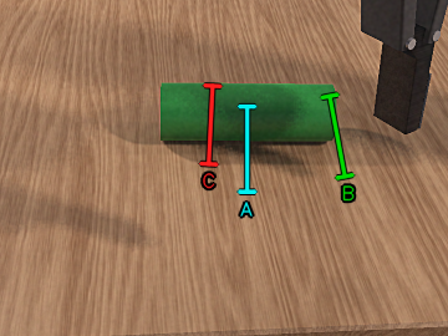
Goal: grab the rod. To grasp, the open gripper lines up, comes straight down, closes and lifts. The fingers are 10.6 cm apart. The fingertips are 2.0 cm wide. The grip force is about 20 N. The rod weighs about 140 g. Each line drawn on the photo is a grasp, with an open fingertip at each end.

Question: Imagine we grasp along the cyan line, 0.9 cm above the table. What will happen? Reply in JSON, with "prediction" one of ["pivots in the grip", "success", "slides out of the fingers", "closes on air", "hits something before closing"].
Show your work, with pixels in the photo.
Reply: Open fingertips: (247, 191) and (247, 106)
Way in: clear.
The fingers overlap it by 3.1 cm from their tips.
Width at the pads: 4.0 cm
Once gripped, the pads press on it head-on.
Weight: about 140 g
Center of mass: (246, 112), 0.1 cm horizontally from the middle of where it's gripped
The pads can hold that.
Answer: {"prediction": "success"}
